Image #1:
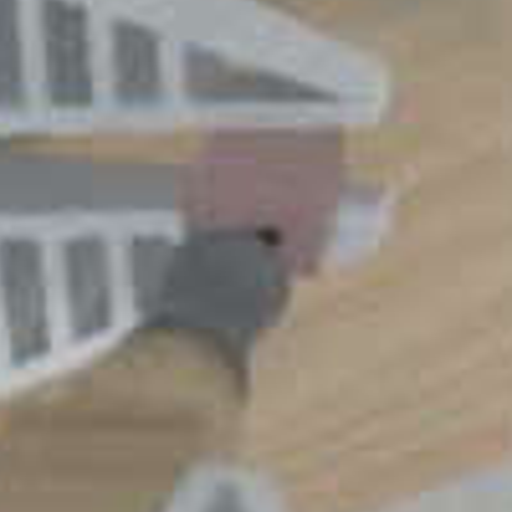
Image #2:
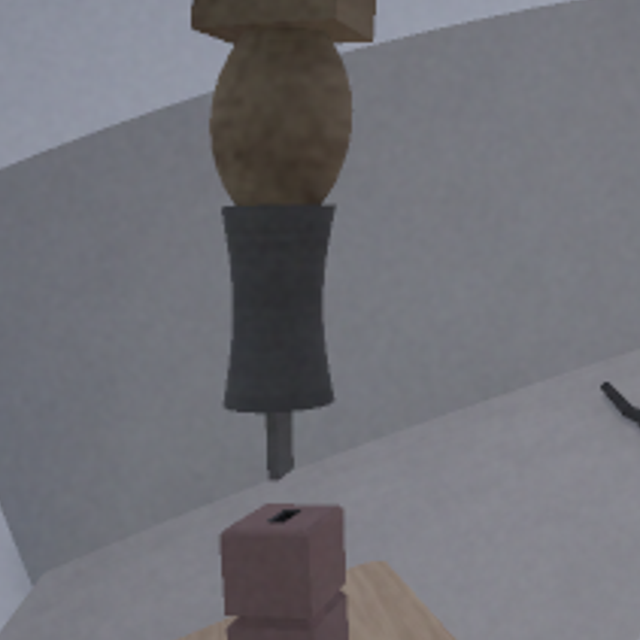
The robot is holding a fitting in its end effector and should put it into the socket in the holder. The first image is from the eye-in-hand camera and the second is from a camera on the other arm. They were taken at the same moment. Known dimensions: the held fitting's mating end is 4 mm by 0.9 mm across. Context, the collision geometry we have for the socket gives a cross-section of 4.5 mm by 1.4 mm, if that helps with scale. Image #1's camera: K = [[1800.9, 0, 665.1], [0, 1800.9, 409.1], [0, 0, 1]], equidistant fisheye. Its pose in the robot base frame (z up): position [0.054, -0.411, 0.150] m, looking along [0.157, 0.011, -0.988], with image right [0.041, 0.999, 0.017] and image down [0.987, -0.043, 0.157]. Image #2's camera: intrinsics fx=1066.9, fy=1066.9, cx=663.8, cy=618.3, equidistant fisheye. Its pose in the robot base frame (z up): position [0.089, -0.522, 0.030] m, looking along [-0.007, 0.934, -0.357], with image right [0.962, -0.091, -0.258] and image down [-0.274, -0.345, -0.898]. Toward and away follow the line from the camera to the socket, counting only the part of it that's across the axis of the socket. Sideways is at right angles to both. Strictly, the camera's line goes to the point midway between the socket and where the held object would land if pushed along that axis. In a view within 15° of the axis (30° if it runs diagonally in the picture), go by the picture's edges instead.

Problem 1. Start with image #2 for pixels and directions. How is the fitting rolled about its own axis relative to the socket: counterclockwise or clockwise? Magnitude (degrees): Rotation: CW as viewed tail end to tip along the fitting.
0°
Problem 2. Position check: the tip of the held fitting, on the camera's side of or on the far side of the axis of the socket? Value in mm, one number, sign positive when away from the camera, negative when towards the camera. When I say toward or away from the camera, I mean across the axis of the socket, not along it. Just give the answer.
0
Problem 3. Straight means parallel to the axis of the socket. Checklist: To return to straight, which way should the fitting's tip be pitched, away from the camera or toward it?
The tip should be pitched 4° toward the camera.
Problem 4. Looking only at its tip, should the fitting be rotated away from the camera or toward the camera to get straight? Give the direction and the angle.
Toward the camera, 4°
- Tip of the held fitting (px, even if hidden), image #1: (243, 252)
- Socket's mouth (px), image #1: (249, 237)
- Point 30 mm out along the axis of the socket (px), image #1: (185, 415)
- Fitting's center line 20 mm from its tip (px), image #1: (180, 373)
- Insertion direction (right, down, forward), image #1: [-0.08, -0.45, 0.89]
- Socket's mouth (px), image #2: (283, 516)
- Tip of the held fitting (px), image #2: (281, 474)
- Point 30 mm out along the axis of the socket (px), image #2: (283, 137)
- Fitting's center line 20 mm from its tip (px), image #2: (278, 220)
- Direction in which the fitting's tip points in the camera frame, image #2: [-0.06, 0.93, 0.36]
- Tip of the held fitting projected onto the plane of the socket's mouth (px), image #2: (282, 516)
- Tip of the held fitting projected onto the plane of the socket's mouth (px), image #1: (249, 236)
